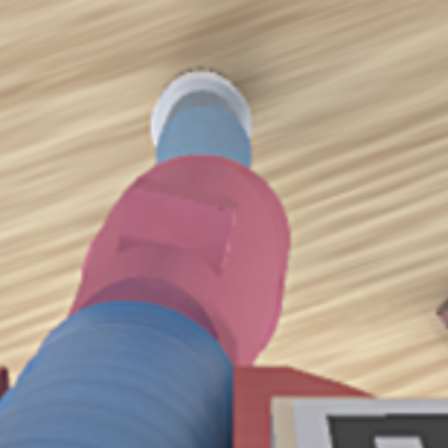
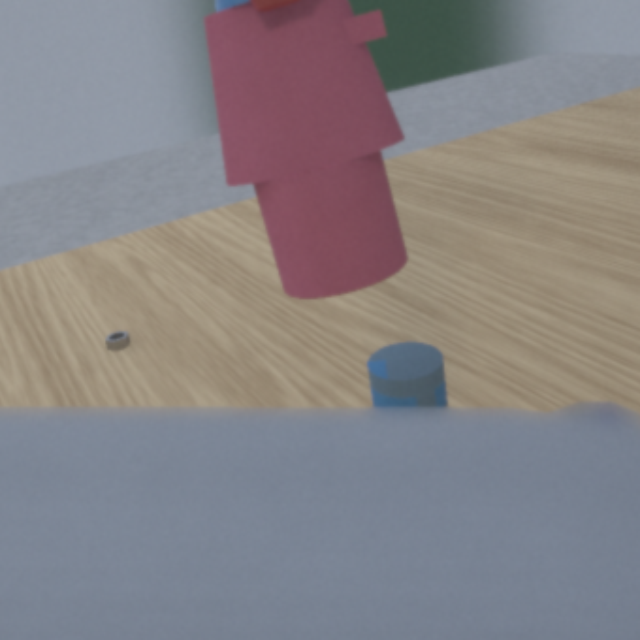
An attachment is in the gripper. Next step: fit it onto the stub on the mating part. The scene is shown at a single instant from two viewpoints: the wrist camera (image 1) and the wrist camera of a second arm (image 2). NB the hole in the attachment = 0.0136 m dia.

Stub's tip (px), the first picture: (203, 156)
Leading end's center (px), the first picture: (203, 239)
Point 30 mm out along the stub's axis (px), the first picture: (206, 186)
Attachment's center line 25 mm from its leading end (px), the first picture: (172, 312)
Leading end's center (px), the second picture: (346, 274)
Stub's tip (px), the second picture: (405, 360)
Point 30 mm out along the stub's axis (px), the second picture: (385, 197)
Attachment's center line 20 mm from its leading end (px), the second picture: (314, 158)
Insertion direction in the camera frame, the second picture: [0.13, 0.94, 0.33]
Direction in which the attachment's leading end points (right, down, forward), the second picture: [0.25, 0.94, 0.21]
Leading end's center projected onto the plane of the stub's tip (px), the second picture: (359, 369)
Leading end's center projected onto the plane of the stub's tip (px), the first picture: (202, 215)
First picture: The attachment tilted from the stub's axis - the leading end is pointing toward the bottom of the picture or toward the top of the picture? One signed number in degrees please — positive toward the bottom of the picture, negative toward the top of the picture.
-6
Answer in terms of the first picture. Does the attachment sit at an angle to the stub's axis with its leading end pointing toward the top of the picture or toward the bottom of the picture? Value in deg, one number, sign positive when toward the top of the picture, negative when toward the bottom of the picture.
6
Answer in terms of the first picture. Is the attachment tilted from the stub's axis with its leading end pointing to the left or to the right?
Right
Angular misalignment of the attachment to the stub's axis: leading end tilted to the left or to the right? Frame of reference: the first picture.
Right
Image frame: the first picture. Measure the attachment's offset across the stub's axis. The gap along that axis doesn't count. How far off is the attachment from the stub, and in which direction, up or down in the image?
8.2 mm down
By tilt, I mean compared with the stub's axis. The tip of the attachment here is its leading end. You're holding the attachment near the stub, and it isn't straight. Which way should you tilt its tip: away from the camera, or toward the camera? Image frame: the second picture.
away
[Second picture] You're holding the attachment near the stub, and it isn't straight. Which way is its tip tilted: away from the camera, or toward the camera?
toward
